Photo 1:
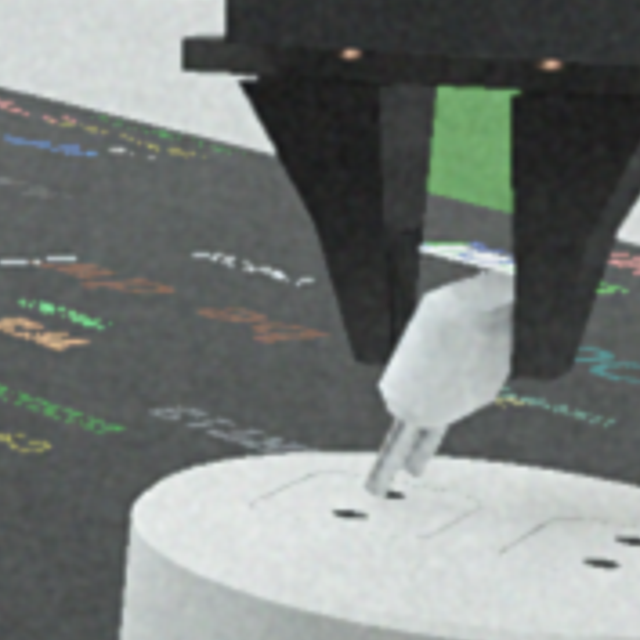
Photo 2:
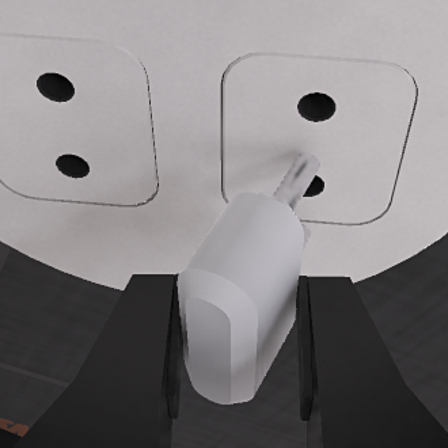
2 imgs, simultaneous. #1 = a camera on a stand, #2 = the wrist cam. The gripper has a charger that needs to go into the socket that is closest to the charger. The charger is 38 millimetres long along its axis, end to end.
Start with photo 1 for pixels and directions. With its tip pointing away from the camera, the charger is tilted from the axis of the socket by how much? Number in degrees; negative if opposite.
+7
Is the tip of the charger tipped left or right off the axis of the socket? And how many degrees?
left, 20°
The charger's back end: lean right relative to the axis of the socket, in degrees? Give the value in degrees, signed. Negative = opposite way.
+20
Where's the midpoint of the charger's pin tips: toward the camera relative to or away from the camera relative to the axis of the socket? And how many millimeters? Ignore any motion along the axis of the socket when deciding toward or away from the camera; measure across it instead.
away, 9.8 mm
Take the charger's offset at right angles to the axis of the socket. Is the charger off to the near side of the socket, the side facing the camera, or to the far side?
far
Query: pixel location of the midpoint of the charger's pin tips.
(391, 482)
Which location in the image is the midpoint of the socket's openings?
(369, 504)
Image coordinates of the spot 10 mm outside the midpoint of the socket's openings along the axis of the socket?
(375, 446)
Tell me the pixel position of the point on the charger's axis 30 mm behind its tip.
(469, 332)
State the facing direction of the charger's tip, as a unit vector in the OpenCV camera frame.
[-0.44, 0.81, 0.39]
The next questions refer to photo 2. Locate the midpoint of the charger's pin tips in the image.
(306, 196)
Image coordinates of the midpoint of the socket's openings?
(311, 148)
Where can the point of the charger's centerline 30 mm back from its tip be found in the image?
(232, 317)
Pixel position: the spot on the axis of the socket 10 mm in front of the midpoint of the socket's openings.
(309, 190)
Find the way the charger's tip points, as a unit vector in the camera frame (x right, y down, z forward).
[0.45, -0.71, 0.55]
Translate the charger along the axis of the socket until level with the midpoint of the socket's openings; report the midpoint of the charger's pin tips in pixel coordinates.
(306, 188)
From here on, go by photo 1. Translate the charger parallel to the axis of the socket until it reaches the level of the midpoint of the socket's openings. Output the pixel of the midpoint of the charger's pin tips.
(390, 493)
